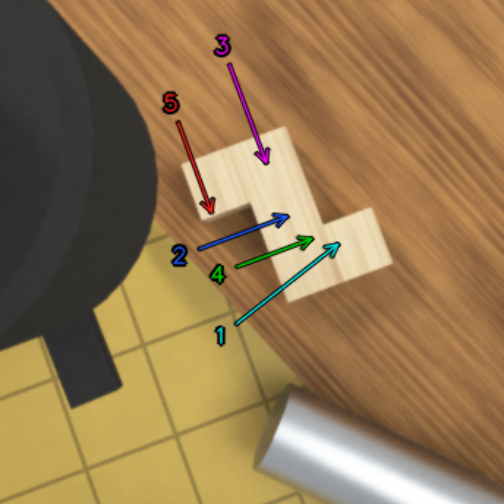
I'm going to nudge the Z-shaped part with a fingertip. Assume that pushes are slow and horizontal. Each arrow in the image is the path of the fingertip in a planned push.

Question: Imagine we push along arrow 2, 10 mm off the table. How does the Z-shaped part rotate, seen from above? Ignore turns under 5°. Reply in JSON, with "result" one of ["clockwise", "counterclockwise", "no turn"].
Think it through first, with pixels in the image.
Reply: The push goes from [199, 249] to [286, 216].
In the image, it goes mostly right.
The center of mass is at [286, 215].
The push's line passes through the center of mass.
Pushing right, through the center of mass, slides it with almost no turn.
Answer: {"result": "no turn"}
